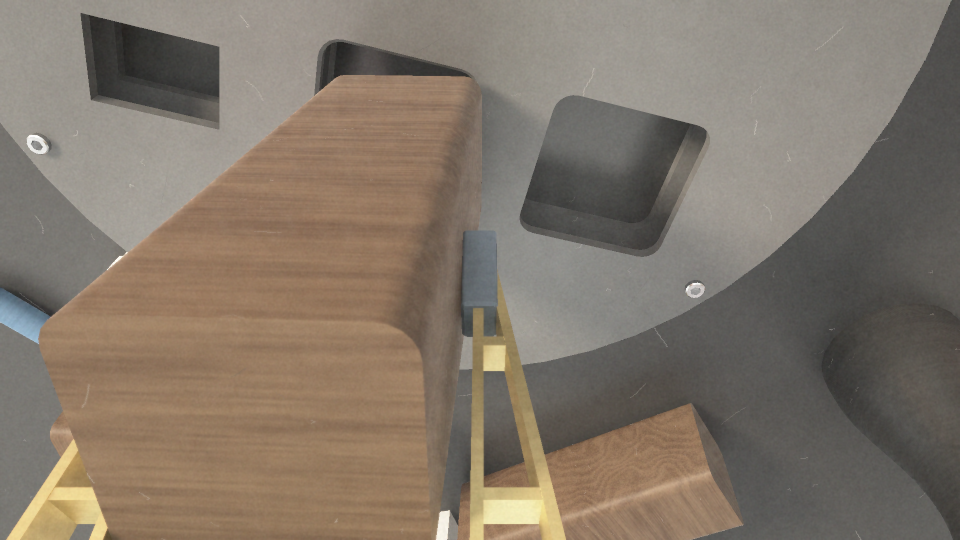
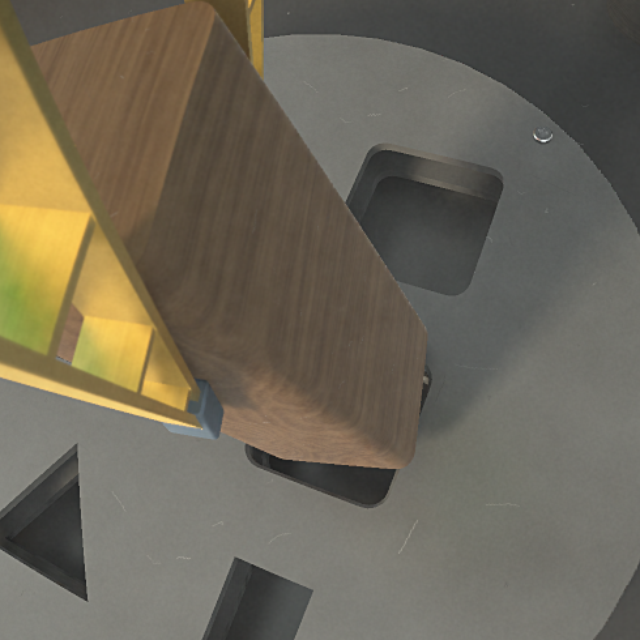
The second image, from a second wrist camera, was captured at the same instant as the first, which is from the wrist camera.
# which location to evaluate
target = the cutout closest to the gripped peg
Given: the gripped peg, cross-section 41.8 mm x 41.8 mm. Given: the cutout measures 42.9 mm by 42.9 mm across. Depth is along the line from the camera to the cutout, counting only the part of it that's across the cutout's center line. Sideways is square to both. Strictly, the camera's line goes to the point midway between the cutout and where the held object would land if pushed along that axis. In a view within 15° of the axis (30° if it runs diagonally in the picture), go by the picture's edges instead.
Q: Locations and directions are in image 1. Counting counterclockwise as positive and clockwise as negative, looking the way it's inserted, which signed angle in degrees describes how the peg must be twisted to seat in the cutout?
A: -14°
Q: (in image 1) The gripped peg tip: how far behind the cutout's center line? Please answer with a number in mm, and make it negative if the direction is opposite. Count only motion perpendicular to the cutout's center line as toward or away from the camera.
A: +1.3
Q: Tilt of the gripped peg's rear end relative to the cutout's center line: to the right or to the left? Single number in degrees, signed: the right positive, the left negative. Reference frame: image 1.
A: -3
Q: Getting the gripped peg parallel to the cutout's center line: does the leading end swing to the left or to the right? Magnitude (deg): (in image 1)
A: Left, 3°
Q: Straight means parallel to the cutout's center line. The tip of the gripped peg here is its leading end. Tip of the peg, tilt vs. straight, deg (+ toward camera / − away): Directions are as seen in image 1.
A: -7°
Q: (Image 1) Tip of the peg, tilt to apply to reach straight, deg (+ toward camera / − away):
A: 7°
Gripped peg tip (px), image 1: (408, 150)
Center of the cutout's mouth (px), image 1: (390, 130)
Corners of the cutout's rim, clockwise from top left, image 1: (323, 38), (480, 77), (448, 209), (310, 177)
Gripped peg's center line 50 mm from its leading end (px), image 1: (373, 221)
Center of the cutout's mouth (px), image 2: (337, 413)
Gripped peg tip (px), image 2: (348, 390)
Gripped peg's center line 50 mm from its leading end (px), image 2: (273, 328)
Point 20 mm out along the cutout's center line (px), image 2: (321, 395)
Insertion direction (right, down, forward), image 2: [0.17, 0.32, 0.93]
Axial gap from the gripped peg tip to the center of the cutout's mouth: 5.8 mm
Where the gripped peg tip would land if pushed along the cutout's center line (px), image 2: (352, 395)
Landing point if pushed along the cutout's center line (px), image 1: (410, 142)
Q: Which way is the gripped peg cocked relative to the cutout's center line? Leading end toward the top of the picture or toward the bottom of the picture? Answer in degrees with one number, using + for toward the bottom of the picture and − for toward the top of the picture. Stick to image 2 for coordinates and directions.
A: 0
